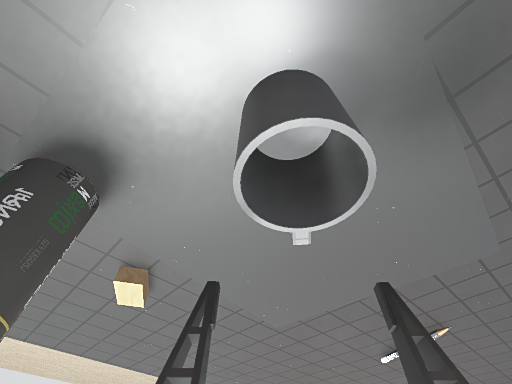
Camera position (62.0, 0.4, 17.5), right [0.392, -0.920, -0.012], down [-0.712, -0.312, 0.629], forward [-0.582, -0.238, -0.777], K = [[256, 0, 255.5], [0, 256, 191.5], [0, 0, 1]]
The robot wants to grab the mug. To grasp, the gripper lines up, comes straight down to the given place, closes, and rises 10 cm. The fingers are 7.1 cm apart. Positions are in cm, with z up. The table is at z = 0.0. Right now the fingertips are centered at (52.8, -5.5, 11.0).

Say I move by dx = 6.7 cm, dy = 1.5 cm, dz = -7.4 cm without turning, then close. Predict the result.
A finger catches its edge, and pushes it aside.
